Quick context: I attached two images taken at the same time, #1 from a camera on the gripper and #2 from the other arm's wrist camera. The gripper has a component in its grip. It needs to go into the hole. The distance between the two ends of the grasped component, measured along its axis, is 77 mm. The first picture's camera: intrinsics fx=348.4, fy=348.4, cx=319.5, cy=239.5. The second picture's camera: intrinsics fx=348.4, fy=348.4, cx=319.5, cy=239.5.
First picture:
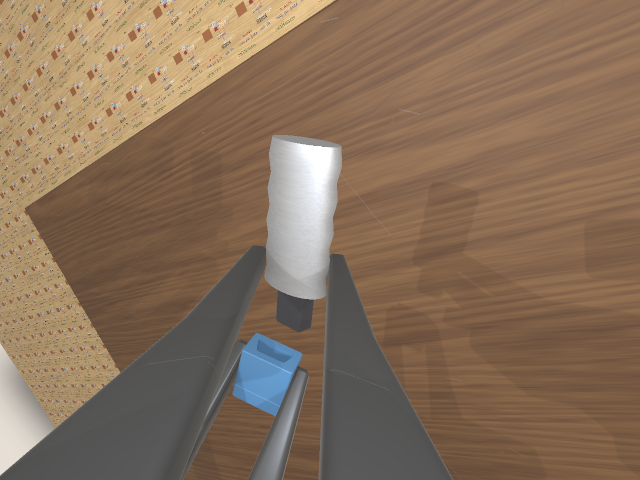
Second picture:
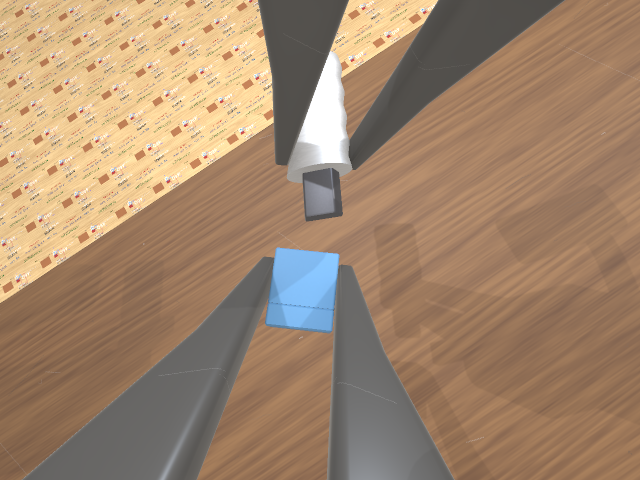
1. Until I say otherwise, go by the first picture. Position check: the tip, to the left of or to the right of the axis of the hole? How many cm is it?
0.4 cm right
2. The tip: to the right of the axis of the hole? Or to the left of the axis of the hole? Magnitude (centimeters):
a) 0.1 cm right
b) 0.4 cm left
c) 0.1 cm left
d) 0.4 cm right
d
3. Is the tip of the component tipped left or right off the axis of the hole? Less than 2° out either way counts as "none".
Right
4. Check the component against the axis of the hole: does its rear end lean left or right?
Left
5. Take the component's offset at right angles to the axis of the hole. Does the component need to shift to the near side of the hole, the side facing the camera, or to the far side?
near
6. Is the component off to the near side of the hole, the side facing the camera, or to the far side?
far
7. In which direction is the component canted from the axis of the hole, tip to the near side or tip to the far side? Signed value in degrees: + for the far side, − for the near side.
-1.1
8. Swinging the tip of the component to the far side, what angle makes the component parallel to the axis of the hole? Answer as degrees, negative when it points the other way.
1.1
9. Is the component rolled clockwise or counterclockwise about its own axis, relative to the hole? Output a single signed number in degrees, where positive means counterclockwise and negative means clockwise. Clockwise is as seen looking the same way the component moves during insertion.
-15.7
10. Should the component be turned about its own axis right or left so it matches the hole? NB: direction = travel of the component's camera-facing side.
Right
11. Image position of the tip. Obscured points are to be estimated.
(291, 323)
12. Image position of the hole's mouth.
(273, 351)
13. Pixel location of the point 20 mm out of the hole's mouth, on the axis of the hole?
(283, 317)
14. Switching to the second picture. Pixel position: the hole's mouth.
(308, 254)
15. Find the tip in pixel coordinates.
(322, 216)
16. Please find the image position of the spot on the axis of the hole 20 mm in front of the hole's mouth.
(313, 208)
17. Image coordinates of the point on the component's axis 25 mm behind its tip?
(318, 163)
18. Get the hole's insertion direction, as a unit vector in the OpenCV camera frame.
[-0.11, 0.95, -0.28]
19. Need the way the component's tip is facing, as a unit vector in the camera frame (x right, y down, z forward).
[0.07, 0.96, -0.26]
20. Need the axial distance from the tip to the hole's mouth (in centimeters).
1.7
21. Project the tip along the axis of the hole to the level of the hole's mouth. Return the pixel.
(317, 256)
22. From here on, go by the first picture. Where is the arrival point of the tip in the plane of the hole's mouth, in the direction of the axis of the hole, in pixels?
(282, 352)
